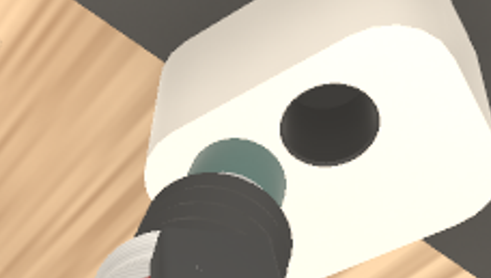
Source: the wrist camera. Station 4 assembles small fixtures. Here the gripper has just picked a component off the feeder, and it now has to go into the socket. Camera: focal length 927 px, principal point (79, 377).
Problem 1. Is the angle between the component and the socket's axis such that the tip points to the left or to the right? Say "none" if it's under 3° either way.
right

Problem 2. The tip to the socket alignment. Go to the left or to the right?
right

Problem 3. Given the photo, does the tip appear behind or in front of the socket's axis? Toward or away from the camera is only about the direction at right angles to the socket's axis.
in front

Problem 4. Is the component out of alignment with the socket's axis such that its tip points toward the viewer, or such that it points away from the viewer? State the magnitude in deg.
8.5° away

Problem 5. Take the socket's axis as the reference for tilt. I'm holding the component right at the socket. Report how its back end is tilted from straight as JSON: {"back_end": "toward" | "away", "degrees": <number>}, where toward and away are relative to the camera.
{"back_end": "toward", "degrees": 8.5}

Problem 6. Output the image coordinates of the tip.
(237, 181)

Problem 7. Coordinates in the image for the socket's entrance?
(329, 126)

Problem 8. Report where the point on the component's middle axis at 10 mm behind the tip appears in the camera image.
(225, 213)

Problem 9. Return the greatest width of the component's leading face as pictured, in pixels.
93

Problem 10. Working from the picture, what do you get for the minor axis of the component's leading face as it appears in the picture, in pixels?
82

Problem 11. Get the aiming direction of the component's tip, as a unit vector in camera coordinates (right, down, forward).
[0.30, -0.64, 0.71]

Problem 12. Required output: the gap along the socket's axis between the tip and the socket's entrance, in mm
22

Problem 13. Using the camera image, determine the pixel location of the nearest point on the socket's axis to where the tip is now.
(332, 206)

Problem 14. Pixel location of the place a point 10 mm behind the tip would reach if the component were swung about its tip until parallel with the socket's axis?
(235, 222)

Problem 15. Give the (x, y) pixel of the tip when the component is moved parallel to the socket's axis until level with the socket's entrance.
(242, 103)
